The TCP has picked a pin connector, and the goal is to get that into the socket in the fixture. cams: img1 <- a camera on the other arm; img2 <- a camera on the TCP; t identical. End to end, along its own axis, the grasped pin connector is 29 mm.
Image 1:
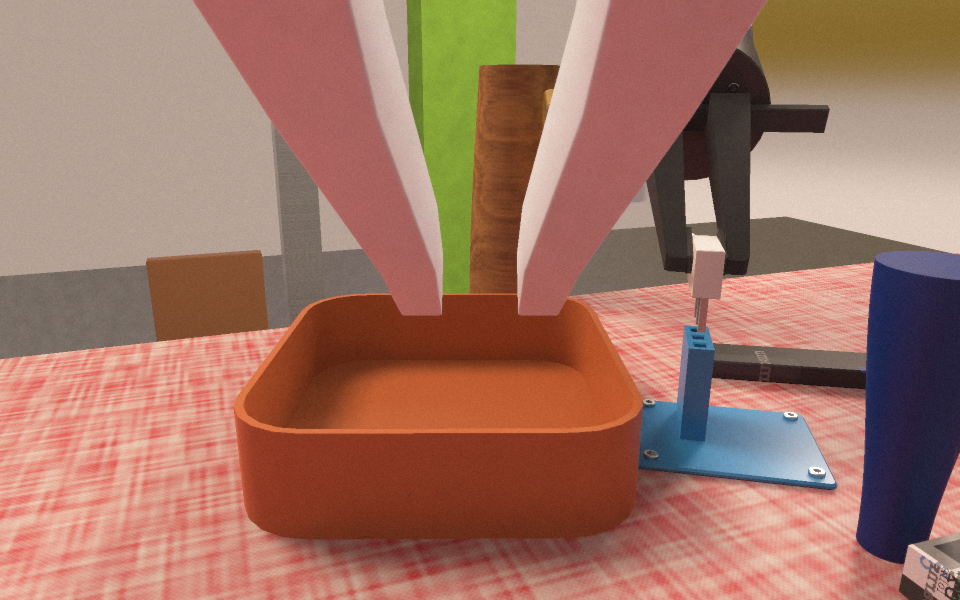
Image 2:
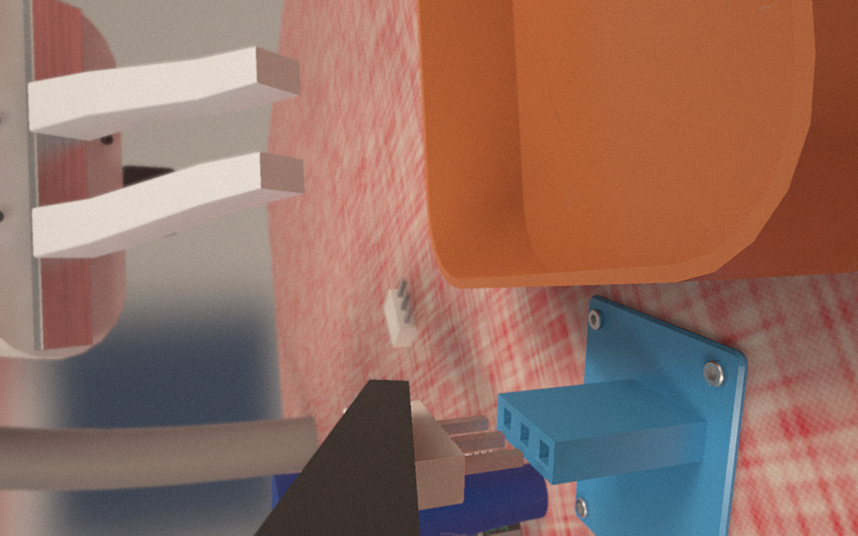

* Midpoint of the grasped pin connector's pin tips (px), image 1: [699, 323]
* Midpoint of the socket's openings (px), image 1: [698, 337]
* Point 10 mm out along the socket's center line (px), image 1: [701, 310]
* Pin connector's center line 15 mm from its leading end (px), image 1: [703, 282]
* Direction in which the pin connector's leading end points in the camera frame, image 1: [0.00, 0.96, 0.29]
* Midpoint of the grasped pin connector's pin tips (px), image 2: [502, 438]
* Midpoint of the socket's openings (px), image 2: [522, 435]
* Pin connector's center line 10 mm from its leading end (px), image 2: [454, 445]
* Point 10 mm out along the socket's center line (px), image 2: [476, 441]
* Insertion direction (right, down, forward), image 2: [0.95, -0.04, 0.32]
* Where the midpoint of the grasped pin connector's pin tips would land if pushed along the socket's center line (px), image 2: [524, 435]
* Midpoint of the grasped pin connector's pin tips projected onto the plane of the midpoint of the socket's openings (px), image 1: [698, 336]

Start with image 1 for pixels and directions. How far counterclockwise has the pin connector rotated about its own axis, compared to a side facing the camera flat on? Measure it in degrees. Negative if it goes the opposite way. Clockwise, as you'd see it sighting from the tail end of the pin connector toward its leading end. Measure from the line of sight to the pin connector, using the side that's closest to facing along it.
6

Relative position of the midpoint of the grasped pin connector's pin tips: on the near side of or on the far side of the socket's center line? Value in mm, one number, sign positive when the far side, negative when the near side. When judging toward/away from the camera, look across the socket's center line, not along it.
0.6
